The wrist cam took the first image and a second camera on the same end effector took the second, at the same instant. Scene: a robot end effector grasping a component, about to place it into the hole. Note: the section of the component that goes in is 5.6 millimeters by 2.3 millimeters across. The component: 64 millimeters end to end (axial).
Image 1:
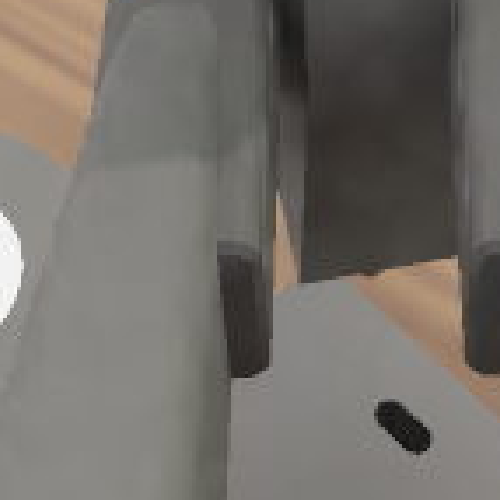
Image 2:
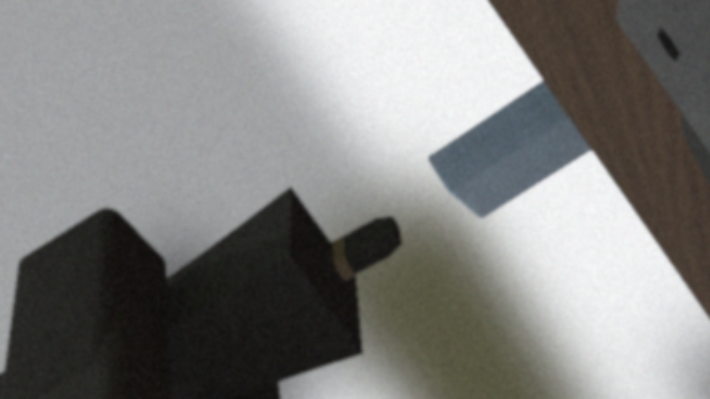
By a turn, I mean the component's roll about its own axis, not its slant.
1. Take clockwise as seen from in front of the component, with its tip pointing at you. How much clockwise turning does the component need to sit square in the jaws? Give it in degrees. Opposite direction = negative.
-12
